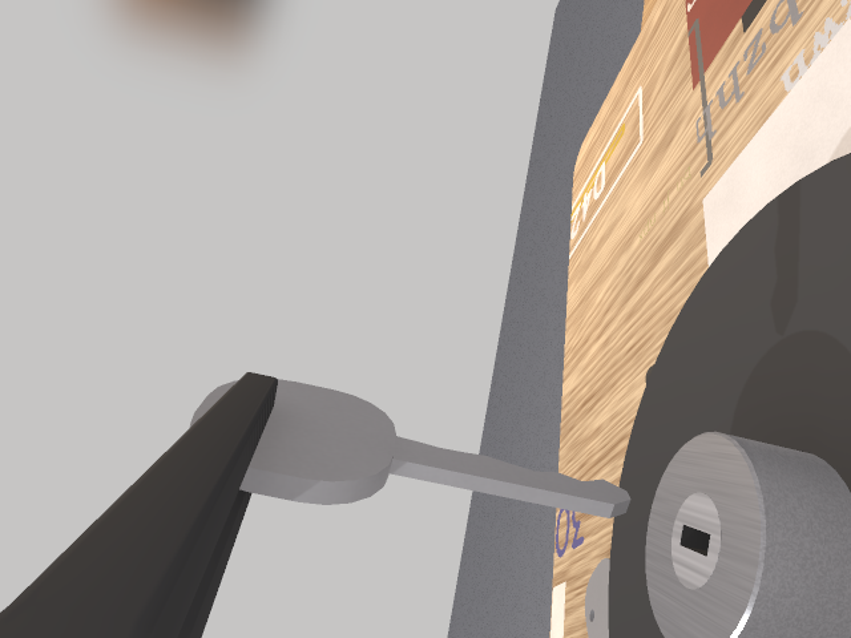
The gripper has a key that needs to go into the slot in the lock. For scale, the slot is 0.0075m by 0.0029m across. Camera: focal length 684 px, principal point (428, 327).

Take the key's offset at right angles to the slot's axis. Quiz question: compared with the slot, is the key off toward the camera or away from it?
Away from it

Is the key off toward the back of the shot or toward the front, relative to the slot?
Toward the back
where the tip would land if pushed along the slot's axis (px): (687, 515)
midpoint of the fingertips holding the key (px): (257, 411)
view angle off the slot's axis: 61 degrees
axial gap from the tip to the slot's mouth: 9 mm
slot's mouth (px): (694, 539)
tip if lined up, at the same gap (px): (631, 526)

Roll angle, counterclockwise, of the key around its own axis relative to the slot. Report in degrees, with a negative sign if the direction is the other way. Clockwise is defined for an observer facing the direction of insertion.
-25

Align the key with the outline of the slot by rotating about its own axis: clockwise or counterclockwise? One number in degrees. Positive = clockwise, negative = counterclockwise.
-25

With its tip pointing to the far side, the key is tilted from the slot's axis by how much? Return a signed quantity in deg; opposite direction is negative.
-1

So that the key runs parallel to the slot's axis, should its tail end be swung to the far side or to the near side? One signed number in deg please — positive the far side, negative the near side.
-1
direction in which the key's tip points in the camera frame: [0.97, 0.21, 0.07]

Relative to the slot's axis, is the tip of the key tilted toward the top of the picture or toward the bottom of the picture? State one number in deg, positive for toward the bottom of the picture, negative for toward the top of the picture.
-1
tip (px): (626, 501)
